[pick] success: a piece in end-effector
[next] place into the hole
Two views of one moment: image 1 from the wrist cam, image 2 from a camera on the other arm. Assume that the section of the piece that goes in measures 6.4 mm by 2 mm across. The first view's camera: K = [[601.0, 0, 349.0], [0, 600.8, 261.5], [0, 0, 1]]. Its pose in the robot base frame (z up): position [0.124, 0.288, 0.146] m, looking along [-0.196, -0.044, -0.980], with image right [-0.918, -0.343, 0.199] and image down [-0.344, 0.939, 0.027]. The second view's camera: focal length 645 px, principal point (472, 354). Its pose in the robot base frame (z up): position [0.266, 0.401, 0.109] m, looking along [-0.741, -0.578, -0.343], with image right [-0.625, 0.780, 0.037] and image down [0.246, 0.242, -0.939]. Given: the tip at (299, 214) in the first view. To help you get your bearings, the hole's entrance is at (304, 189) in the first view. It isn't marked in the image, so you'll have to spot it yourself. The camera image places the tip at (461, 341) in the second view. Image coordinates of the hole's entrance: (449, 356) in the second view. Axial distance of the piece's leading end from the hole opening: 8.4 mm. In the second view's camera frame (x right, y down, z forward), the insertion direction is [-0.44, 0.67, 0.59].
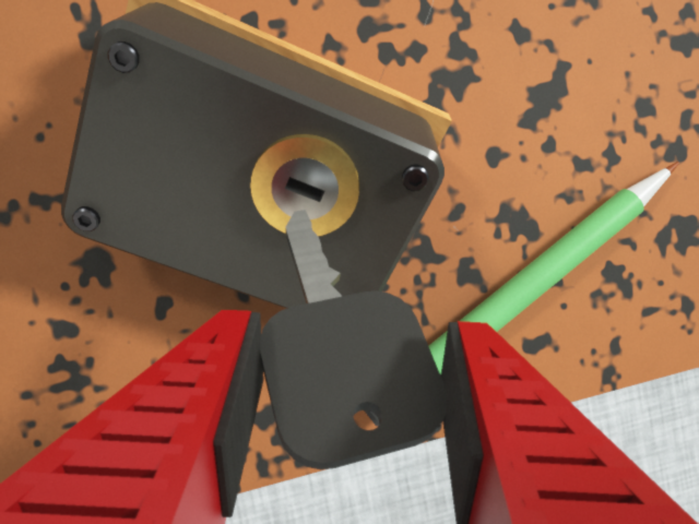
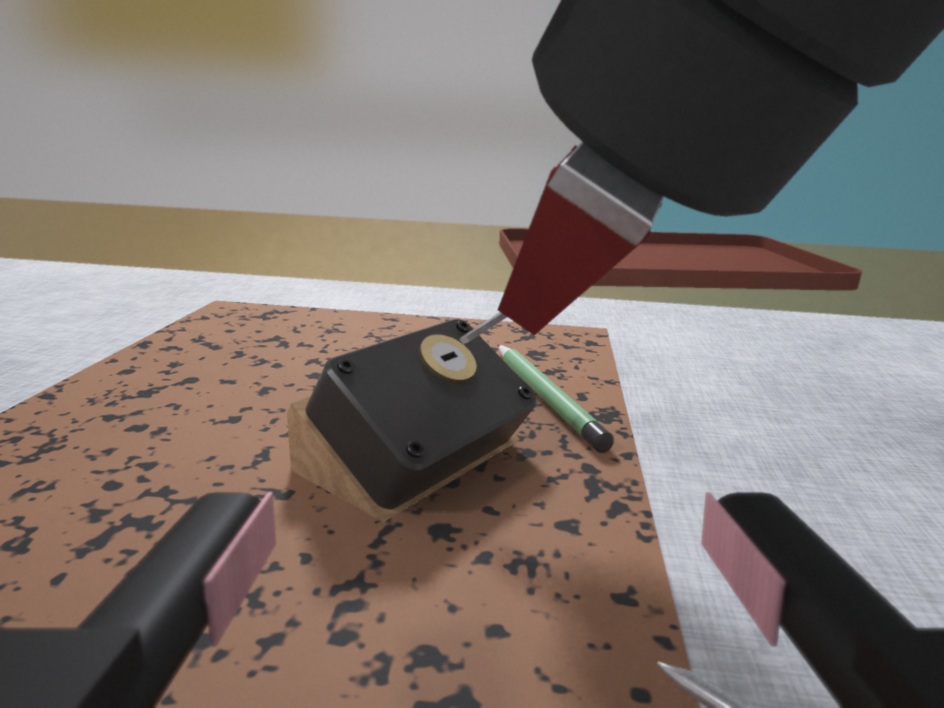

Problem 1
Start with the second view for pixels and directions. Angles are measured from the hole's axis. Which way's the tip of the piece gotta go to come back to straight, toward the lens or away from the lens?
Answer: Away
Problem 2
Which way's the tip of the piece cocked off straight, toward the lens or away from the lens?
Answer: Toward
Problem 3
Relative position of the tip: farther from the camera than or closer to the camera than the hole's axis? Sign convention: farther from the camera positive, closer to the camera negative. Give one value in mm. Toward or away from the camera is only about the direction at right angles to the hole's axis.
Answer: 0
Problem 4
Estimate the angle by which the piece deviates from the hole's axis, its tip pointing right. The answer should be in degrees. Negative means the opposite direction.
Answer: -24.3
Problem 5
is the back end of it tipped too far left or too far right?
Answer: right
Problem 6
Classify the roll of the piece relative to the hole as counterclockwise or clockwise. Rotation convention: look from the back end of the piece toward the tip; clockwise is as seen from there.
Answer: counterclockwise
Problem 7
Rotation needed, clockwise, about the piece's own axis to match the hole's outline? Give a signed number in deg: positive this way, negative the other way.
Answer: 21.3
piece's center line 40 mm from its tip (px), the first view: (370, 432)
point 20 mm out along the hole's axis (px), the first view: (295, 242)
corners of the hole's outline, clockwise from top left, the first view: (289, 176), (325, 190), (320, 202), (284, 188)
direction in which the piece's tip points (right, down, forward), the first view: [-0.29, -0.79, 0.54]
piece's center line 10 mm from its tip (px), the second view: (487, 324)
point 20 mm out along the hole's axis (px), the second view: (476, 313)
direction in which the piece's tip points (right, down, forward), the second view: [-0.81, 0.51, 0.27]
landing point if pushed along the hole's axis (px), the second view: (451, 358)
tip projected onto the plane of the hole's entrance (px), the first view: (303, 194)
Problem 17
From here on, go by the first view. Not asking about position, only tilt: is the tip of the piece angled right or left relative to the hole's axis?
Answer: left
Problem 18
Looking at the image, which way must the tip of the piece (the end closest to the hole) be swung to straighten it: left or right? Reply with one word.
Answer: right
